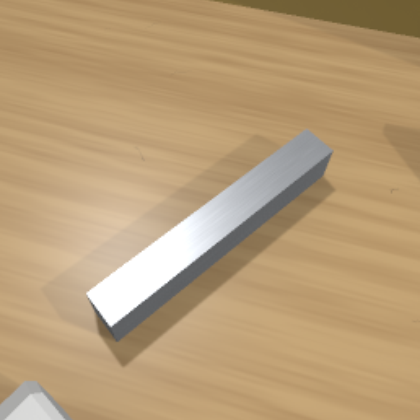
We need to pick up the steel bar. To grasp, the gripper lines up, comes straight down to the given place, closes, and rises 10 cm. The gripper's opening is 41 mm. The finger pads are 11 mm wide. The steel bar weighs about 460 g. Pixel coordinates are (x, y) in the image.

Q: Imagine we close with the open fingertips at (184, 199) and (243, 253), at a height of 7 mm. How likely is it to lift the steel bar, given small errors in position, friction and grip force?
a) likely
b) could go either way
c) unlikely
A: a
